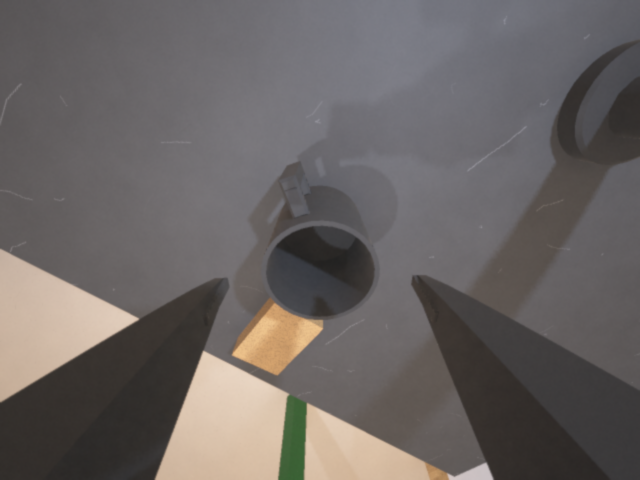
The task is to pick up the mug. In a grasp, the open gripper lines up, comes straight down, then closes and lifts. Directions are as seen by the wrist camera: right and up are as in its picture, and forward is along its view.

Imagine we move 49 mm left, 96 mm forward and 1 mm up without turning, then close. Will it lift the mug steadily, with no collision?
Yes.
